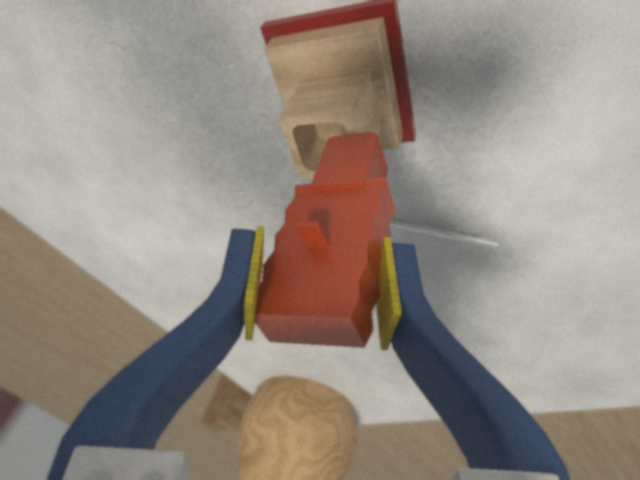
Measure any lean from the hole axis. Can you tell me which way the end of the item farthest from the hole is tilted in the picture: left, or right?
Right

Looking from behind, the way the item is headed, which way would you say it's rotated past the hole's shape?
Counterclockwise.

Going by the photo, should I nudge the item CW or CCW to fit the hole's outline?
Nudge it 3° CW.

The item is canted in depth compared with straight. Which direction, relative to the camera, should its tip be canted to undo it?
Away from the camera

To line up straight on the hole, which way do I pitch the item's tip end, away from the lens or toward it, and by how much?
Away from the lens, 4°

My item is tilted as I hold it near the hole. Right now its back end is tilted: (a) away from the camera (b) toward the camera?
a

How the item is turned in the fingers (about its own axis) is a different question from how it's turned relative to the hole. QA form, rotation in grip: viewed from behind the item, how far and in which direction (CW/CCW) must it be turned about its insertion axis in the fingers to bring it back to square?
25° CW

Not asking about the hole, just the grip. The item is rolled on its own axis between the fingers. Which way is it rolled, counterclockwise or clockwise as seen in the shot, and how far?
Counterclockwise, 25°

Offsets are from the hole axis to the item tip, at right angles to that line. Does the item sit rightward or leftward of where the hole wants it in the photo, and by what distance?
Rightward, 11.7 mm

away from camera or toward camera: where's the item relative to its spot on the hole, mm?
toward camera, 9.8 mm

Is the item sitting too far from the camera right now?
No

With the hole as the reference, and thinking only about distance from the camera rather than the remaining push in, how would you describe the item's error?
Closer to the camera than the target
